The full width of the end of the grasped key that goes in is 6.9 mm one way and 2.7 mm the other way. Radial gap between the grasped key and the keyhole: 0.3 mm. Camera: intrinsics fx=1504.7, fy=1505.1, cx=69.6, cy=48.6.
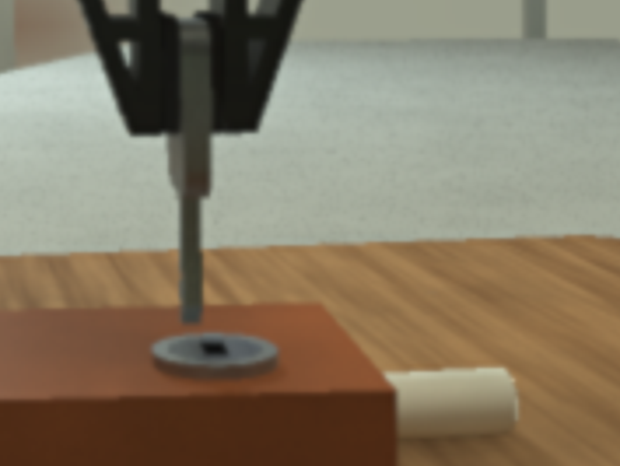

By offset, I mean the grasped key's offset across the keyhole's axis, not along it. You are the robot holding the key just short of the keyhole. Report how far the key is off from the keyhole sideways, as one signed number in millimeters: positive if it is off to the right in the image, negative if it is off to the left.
-3.2 mm
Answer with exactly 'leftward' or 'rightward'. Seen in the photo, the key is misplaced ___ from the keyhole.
leftward
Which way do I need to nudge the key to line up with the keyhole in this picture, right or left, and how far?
Right, 3.2 mm
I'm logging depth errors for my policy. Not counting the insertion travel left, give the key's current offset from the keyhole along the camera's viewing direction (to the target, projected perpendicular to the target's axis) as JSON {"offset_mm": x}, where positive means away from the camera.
{"offset_mm": 6.4}
